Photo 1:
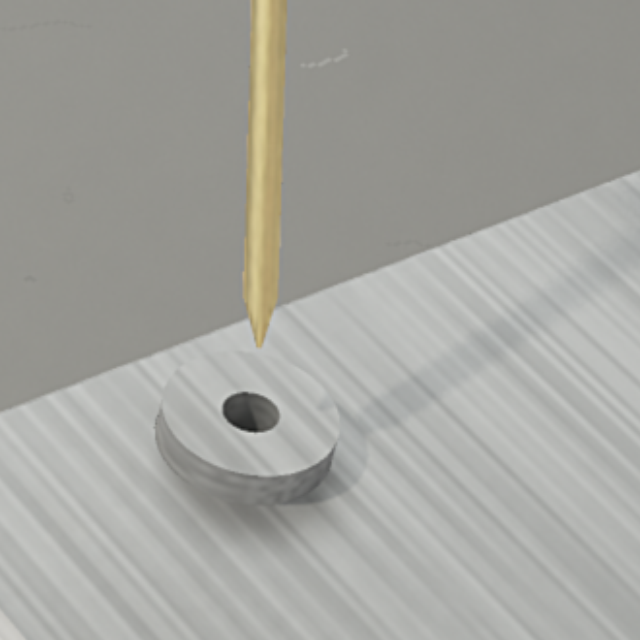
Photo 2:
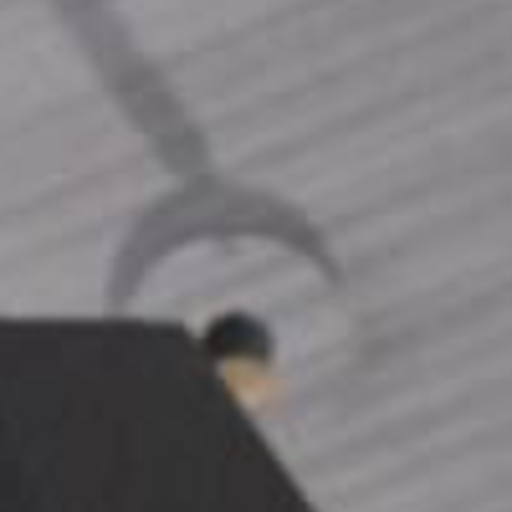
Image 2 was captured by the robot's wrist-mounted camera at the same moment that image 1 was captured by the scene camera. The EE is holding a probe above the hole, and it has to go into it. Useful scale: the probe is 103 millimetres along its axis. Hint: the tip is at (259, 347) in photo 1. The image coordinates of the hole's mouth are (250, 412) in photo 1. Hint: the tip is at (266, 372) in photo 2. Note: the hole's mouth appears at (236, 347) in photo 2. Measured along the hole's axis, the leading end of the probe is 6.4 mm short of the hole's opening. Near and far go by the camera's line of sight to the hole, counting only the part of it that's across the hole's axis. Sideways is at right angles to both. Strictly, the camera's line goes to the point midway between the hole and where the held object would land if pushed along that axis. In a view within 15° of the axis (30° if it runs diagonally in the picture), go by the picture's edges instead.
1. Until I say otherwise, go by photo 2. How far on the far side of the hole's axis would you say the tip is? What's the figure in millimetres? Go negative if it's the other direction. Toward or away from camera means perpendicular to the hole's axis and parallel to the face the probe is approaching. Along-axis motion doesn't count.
0
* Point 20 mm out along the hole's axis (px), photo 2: (357, 403)
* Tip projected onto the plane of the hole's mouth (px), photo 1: (243, 409)
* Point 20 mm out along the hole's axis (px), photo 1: (302, 210)
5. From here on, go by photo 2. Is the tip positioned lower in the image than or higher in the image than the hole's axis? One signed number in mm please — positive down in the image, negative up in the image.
1
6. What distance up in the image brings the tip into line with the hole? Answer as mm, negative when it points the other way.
1
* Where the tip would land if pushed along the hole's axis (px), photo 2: (231, 355)
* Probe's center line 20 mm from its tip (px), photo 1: (267, 75)
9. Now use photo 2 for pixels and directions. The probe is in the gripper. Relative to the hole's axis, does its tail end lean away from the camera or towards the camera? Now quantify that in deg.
Towards, 32°
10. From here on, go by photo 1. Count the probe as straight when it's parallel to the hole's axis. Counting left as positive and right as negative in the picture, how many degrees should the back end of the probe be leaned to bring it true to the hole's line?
-12°
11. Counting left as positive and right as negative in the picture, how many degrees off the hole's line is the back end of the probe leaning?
12°
